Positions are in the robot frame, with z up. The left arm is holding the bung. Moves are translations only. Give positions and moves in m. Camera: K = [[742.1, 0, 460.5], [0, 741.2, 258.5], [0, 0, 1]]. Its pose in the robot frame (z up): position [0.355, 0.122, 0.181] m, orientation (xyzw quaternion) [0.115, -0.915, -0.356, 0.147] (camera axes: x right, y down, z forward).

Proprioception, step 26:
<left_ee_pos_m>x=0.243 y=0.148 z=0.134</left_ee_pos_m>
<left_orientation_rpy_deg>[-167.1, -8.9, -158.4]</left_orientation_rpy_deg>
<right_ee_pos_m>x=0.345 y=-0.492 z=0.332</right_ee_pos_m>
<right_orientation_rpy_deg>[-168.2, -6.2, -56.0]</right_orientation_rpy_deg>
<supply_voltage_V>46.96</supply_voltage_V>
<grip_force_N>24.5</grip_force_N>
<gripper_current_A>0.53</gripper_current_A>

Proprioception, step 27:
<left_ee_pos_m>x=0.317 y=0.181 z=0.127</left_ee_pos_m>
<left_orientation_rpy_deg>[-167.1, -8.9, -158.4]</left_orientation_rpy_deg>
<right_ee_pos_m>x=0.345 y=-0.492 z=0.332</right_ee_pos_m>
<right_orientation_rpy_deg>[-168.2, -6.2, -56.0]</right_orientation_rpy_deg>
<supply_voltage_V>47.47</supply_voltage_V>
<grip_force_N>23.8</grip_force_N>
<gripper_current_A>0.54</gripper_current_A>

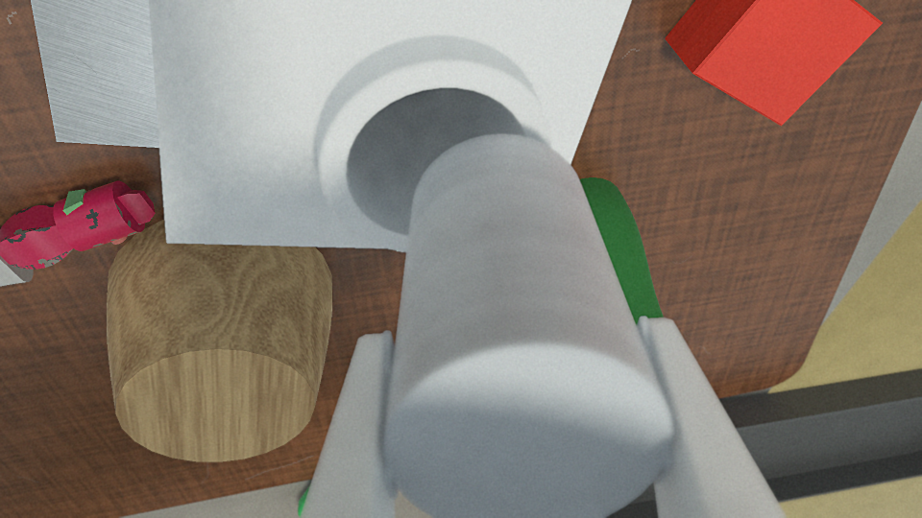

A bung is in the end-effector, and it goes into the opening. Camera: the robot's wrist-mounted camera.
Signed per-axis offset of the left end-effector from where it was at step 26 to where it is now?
x=0.074 y=0.033 z=-0.007
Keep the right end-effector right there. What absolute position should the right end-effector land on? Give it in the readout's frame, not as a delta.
x=0.345 y=-0.492 z=0.332
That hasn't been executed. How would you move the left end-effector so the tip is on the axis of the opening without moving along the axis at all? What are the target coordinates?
x=0.325 y=0.180 z=0.127
